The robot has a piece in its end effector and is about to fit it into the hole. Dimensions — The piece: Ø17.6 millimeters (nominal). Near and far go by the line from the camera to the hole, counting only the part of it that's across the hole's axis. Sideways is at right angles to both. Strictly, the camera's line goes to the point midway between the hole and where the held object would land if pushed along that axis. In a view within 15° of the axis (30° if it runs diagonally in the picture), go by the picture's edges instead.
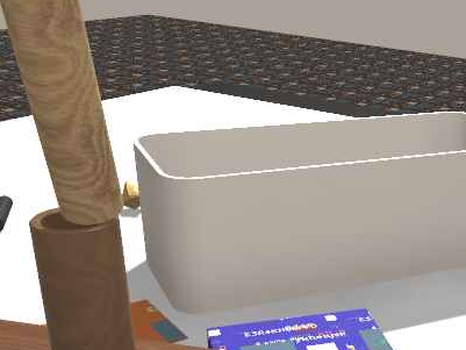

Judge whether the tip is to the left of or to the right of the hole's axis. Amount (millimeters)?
right, 5.2 mm
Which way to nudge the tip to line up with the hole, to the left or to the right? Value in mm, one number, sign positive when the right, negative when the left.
-5.2
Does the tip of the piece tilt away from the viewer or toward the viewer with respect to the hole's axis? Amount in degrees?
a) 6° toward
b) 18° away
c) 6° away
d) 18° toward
b
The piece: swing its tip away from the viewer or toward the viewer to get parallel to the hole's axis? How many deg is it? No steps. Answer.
toward, 18°
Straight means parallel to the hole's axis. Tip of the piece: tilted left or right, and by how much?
Right by 5°
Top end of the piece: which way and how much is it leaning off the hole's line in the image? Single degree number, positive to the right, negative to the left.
-5°
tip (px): [92, 206]
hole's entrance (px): [74, 217]
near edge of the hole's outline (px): [75, 228]
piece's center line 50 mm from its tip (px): [53, 53]
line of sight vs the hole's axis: 71°
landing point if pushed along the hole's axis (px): [93, 215]
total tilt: 19°
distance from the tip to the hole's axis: 5.2 mm
